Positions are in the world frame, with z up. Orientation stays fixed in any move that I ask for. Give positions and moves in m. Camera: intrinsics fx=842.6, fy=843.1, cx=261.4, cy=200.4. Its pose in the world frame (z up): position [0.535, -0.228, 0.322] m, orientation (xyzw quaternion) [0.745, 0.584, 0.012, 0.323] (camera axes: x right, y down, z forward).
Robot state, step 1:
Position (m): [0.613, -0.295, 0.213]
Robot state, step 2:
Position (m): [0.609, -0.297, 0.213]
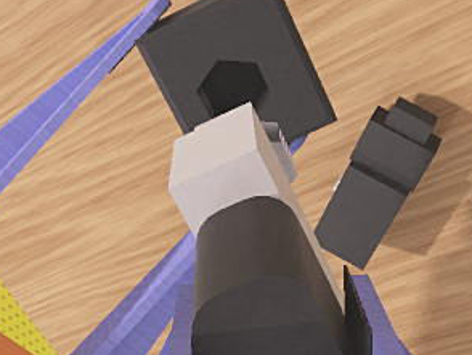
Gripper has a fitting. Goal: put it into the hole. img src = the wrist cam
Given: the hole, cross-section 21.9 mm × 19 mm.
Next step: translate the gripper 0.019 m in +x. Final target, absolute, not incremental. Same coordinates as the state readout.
[0.628, -0.297, 0.213]
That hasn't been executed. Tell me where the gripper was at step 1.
[0.613, -0.295, 0.213]
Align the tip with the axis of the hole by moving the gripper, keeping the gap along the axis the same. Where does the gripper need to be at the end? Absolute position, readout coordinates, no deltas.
[0.601, -0.299, 0.214]
